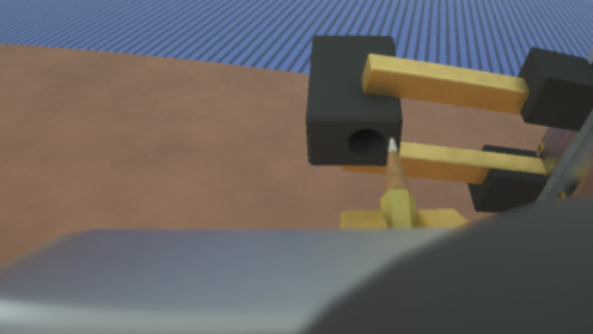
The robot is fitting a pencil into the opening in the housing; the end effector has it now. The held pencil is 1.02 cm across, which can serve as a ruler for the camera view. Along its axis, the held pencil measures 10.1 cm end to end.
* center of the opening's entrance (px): [366, 142]
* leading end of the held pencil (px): [391, 139]
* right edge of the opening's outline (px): [385, 141]
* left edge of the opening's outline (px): [347, 143]
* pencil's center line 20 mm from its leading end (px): [396, 189]
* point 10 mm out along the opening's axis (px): [367, 163]
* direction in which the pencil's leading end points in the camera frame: [0.01, -0.78, 0.63]
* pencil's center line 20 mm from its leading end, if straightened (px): [395, 186]
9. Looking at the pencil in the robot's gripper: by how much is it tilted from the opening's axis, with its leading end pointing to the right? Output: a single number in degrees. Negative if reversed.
-1
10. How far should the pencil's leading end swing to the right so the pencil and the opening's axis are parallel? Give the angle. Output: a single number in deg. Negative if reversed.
1
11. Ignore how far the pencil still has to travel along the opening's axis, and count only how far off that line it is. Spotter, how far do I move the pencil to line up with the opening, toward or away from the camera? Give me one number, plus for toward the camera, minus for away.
-12.1 mm
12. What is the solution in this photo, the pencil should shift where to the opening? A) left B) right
A
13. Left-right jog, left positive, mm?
8.4 mm
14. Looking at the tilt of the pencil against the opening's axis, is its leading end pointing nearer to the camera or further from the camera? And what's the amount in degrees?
nearer, 4°
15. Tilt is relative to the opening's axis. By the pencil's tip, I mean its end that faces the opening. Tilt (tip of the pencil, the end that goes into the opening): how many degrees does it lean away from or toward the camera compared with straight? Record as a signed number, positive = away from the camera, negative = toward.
-4°
